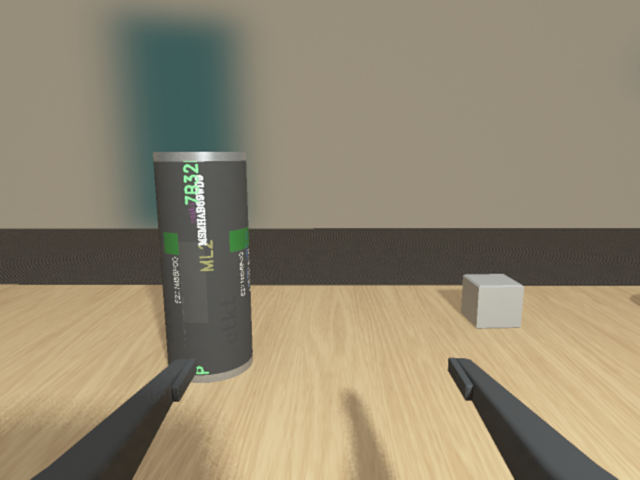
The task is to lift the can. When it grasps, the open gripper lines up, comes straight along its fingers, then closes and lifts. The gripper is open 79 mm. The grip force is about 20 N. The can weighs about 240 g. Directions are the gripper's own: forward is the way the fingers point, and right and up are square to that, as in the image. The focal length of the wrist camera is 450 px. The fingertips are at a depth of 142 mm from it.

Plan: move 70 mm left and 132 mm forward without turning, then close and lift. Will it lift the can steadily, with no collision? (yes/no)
yes
